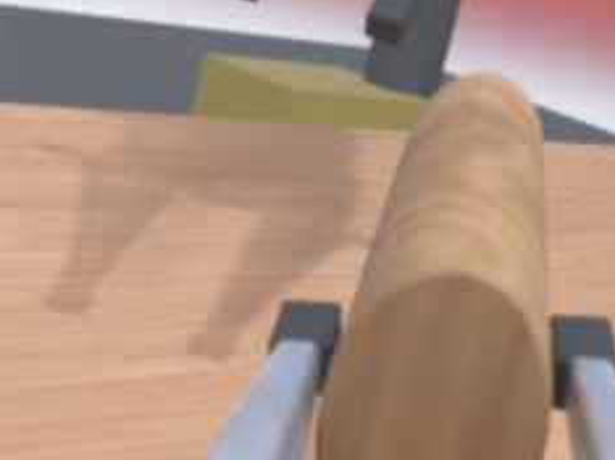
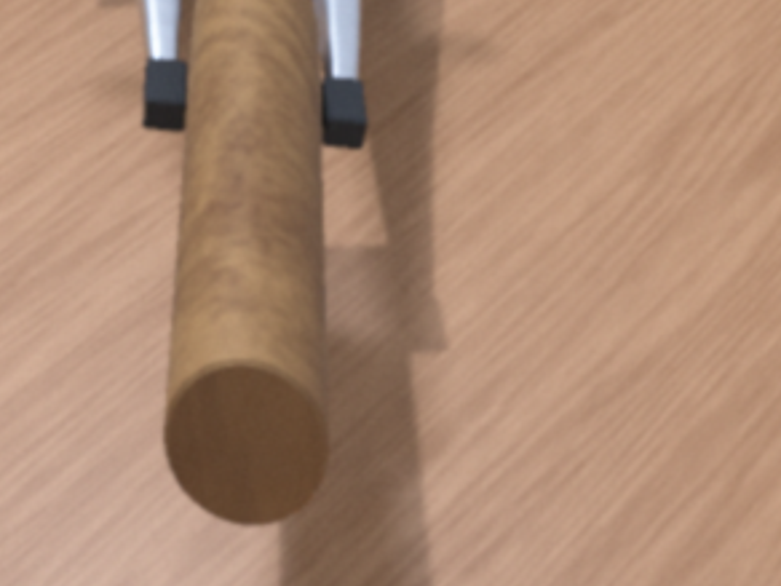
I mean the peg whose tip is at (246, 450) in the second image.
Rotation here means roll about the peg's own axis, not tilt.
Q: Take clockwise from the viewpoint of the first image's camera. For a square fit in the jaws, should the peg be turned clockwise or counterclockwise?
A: counterclockwise
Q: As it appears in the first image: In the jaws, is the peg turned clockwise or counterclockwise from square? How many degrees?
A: clockwise, 11°
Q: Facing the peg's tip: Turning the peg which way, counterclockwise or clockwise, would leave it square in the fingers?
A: clockwise
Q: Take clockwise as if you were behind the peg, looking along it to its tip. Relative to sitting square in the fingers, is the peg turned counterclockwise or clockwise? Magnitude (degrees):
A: clockwise, 11°
